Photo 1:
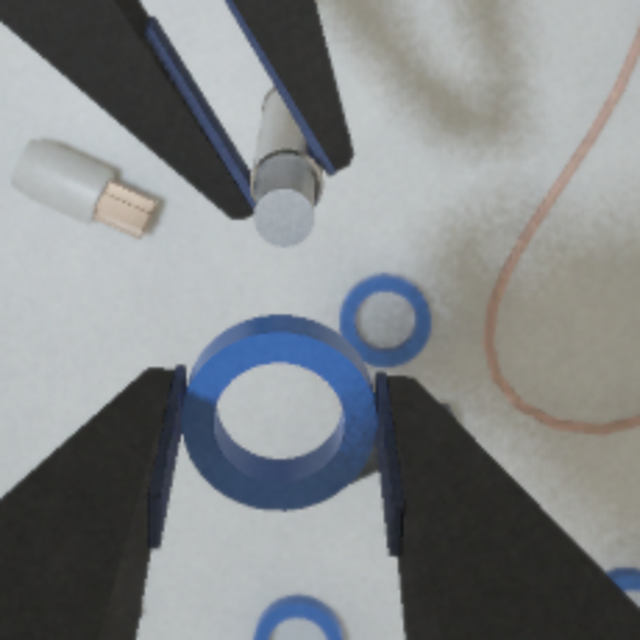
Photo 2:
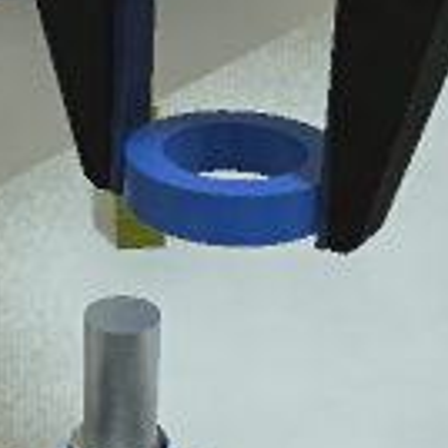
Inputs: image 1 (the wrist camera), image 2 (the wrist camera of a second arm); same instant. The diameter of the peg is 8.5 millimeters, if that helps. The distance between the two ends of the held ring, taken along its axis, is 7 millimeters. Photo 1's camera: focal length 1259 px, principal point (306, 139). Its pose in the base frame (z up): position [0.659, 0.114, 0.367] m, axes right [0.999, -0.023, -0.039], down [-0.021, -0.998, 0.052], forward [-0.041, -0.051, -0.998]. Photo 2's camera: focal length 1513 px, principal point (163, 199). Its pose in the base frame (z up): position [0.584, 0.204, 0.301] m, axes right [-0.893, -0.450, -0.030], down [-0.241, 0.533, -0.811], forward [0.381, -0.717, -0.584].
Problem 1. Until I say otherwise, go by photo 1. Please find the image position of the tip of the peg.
(284, 218)

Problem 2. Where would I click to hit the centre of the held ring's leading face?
(279, 401)

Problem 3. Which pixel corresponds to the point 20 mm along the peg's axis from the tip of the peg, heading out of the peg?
(280, 267)

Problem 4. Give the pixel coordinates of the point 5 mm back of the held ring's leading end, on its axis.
(279, 418)

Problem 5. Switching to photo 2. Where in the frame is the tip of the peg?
(122, 314)

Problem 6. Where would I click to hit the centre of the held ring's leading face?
(232, 200)

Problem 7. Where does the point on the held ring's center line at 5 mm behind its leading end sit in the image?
(234, 162)

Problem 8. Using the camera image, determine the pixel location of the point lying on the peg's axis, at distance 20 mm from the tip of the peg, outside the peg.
(126, 148)

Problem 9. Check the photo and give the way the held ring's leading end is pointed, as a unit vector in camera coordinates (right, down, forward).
[-0.03, 0.91, 0.42]

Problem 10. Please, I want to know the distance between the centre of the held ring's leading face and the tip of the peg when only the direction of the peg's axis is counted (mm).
3.8 mm

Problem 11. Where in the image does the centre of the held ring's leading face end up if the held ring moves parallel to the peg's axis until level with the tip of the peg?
(231, 227)

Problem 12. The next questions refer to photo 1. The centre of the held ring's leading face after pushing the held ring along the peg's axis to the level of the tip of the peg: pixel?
(280, 389)

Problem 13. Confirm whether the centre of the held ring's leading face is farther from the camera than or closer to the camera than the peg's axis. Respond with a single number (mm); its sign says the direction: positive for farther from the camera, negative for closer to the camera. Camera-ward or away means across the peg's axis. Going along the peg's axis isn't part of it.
25.9

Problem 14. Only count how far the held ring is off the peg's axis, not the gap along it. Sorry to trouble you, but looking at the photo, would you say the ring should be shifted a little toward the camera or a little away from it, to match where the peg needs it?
toward

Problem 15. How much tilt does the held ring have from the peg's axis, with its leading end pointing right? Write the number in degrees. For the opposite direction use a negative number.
-1
